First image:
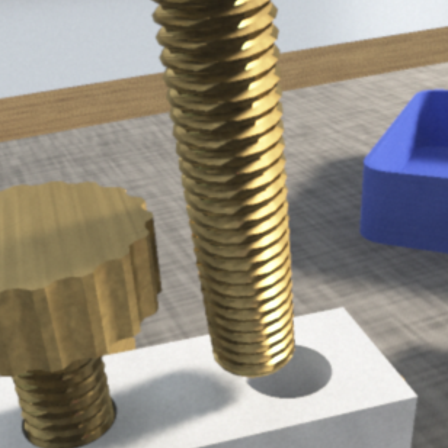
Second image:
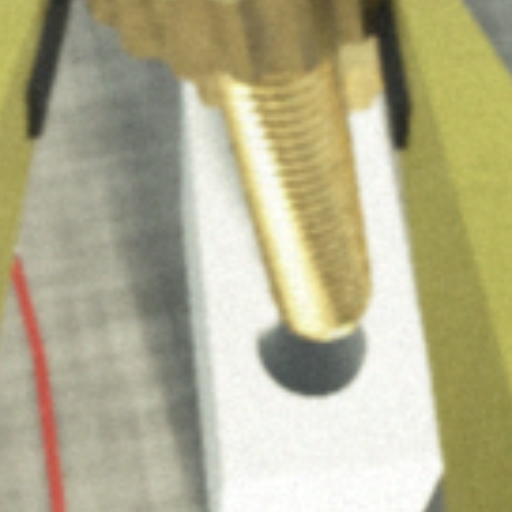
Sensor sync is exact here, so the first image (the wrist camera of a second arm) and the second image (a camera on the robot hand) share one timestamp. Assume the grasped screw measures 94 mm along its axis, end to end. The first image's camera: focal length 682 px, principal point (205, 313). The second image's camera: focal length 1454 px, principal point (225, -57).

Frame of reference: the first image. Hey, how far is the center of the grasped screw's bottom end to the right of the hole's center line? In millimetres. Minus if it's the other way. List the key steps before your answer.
Tip at (253, 348), hole at (286, 369)
Gap along the axis ≈ 5.0 mm
Pushed straight in, it lands at (254, 369)
Its miss has a component of 32.3 px to the left
Scale that way ≈ 5.26 px/mm
Offset = 32.3 / 5.26 = 6.1 mm
Answer: -6.1
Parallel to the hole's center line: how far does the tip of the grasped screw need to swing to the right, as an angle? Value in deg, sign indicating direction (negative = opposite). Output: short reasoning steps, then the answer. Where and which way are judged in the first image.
Tip at (253, 348)
50 mm back along its center line: (224, 99)
If it were straight, that would be at (243, 75)
The difference has a component of 17.0 px to the left
At about 7.0 px/mm, that's 17.0 / 7.0 = 2.4 mm
Its top leans asin(2.4 / 50) = 3° that way, so its tip points to the right
Answer: -3
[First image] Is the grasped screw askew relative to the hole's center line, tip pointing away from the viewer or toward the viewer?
away
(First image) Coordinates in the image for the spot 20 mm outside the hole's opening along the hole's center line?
(286, 279)
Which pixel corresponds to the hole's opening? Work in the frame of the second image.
(311, 343)
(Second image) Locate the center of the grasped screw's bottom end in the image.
(322, 292)
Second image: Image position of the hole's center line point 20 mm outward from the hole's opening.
(321, 289)
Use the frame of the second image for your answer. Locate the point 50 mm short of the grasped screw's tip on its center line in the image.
(284, 100)
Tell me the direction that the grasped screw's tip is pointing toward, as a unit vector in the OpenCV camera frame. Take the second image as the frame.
[0.15, 0.65, 0.74]
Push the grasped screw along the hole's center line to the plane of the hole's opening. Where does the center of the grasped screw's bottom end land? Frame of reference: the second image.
(320, 305)
